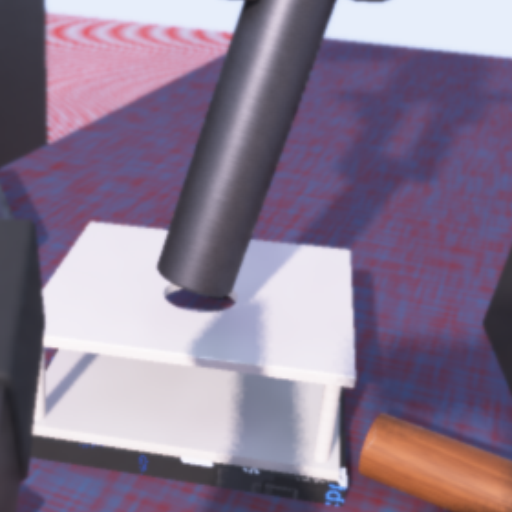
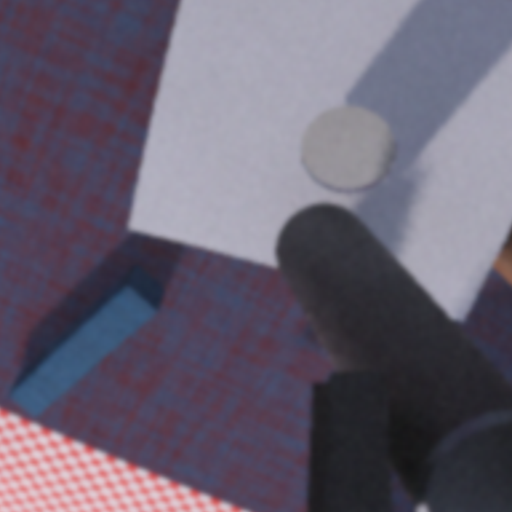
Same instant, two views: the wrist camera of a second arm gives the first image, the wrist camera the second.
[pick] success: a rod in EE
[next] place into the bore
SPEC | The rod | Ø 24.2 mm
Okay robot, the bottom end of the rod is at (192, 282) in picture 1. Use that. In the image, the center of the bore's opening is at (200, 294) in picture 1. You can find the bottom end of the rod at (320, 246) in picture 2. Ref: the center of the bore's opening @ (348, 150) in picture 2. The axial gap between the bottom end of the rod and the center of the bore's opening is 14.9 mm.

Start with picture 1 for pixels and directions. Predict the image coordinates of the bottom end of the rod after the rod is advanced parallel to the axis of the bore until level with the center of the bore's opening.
(189, 325)
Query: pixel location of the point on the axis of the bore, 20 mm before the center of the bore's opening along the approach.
(204, 239)
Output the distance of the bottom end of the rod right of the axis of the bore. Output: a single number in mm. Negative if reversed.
-3
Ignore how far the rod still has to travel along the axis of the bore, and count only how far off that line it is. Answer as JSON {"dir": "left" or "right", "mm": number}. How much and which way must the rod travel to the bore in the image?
{"dir": "right", "mm": 3}
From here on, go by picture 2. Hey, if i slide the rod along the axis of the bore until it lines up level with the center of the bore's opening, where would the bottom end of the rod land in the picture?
(321, 220)
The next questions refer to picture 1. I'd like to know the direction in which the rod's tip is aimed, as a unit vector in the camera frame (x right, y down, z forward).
[-0.30, 0.91, 0.29]
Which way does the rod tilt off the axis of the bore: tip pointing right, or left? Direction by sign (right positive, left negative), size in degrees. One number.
-15
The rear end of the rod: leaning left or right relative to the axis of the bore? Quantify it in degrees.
Right, 15°
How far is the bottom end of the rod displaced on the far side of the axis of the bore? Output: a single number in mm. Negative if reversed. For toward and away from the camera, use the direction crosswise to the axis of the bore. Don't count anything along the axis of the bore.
-22
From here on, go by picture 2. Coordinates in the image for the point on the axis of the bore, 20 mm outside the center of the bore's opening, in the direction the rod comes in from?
(348, 180)
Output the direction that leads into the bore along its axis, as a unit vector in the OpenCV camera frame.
[0.00, -0.67, 0.75]
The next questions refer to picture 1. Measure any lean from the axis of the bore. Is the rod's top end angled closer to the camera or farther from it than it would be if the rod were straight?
It's angled farther from the camera.
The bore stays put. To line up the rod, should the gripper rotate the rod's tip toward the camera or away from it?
Rotate the tip 10° away from the camera.
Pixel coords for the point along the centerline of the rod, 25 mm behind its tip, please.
(219, 204)
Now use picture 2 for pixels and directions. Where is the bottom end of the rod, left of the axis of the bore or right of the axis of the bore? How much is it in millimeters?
Left, 7 mm
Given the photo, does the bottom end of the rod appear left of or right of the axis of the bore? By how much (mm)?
Left, 7 mm
